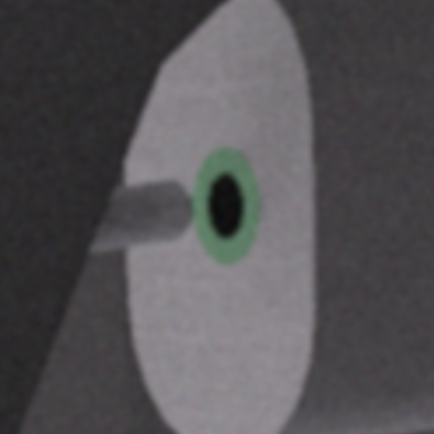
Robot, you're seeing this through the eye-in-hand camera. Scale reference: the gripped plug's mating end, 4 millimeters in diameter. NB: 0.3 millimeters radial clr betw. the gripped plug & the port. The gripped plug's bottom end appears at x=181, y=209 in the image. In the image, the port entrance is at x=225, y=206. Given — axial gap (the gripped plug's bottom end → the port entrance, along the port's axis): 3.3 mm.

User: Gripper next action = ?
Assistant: It's lined up and straight, so guide it straight in.
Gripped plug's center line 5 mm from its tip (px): x=113, y=217
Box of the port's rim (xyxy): [206, 171, 245, 240]
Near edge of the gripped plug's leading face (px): x=193, y=207
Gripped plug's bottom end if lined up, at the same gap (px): x=180, y=211
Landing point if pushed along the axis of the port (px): x=227, y=203
